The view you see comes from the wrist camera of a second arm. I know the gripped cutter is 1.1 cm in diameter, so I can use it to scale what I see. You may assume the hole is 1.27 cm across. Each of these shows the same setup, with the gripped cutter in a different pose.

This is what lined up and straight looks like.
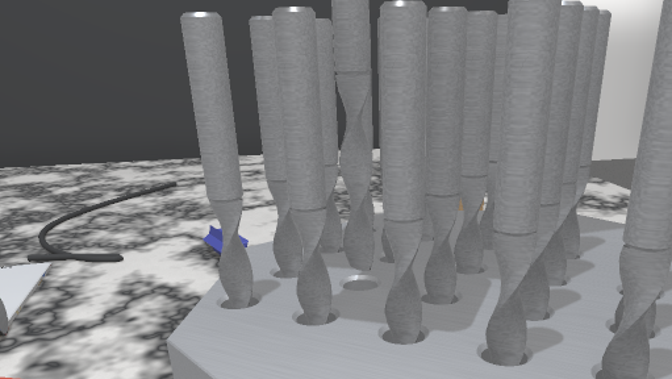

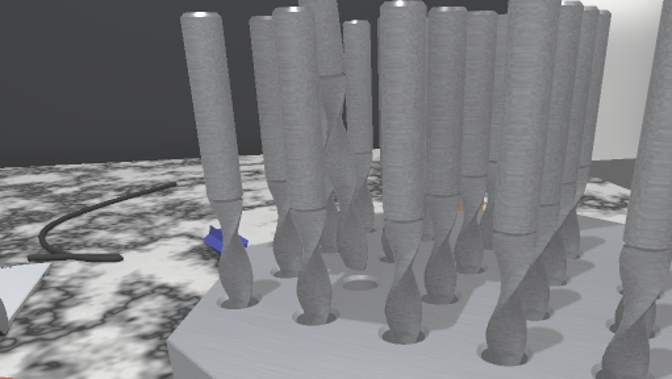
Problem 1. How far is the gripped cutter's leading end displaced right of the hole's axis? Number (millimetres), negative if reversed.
-1.6
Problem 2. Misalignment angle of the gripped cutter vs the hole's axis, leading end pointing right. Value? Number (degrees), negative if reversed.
5
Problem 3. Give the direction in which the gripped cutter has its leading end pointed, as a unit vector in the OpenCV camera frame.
[0.11, 0.87, 0.48]
